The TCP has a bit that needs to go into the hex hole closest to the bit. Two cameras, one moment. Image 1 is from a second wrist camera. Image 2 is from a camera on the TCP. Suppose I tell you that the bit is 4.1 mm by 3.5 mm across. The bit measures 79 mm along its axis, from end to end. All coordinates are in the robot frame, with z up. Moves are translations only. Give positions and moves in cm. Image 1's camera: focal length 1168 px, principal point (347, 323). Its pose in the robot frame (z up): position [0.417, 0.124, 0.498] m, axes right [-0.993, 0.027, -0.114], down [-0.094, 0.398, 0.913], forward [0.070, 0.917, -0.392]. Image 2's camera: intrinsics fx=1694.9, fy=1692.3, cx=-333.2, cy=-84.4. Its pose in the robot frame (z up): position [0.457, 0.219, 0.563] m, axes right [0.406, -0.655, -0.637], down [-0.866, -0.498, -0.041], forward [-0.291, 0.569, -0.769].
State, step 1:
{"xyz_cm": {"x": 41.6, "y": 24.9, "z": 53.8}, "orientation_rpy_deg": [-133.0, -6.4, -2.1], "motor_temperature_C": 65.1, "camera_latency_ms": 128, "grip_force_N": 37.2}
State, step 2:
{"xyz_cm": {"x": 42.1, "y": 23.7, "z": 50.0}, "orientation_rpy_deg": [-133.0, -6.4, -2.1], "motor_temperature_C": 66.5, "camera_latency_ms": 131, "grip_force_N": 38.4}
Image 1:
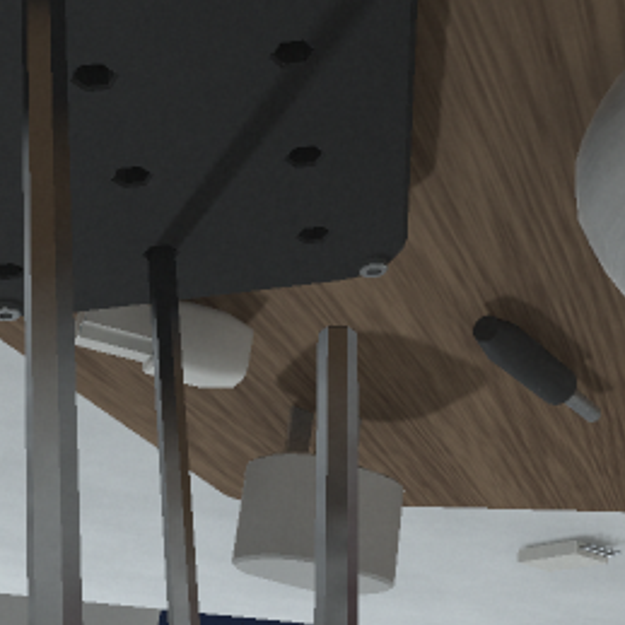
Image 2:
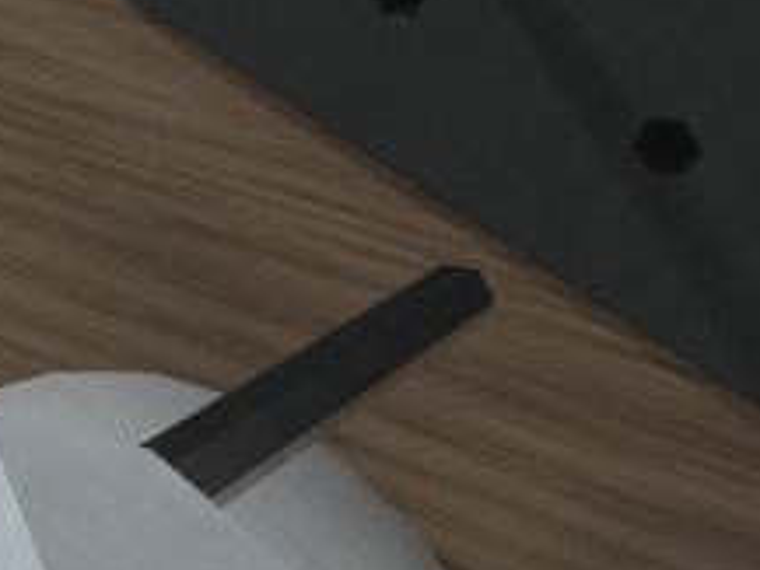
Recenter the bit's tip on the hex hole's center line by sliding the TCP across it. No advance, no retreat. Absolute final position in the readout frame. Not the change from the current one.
{"x": 42.2, "y": 23.6, "z": 50.0}
